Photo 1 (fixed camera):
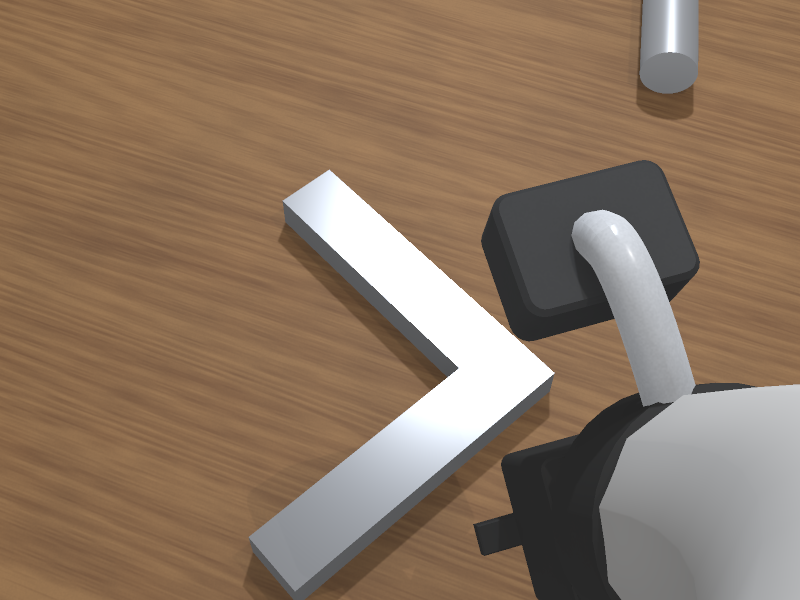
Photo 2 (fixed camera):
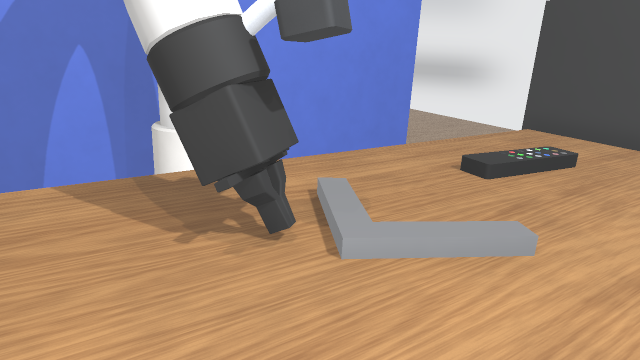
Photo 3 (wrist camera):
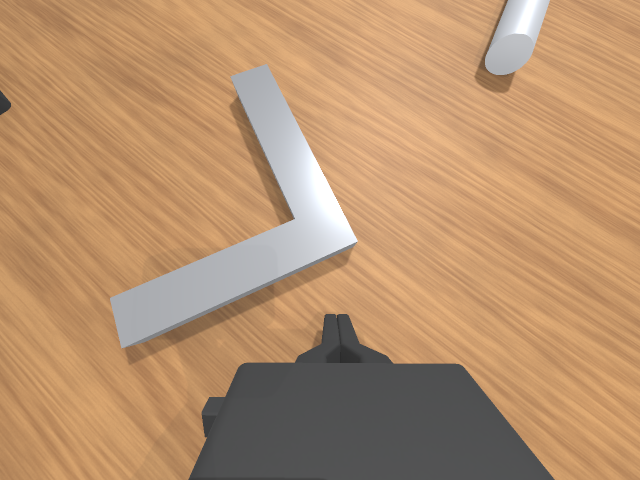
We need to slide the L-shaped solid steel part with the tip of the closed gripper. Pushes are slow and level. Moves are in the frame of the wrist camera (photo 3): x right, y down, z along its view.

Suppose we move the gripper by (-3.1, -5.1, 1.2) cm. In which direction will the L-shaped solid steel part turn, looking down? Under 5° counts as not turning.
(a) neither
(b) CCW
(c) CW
a
